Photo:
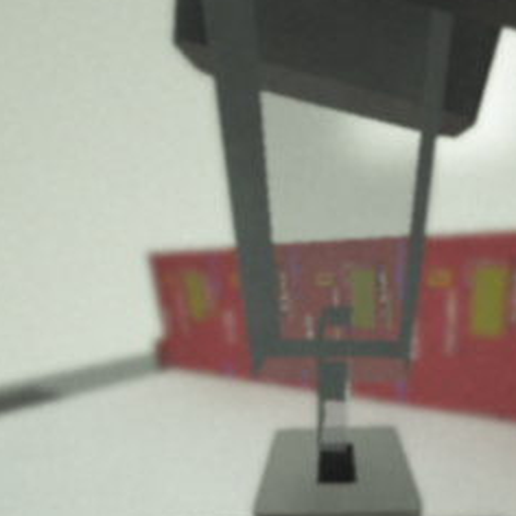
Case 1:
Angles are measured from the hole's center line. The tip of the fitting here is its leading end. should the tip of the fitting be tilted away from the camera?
no
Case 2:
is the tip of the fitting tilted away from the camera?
yes
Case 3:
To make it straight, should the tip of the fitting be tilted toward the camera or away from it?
The tip should be tilted 3° toward the camera.
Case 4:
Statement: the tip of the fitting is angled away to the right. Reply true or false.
false
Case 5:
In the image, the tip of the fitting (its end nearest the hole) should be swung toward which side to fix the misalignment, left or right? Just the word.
right
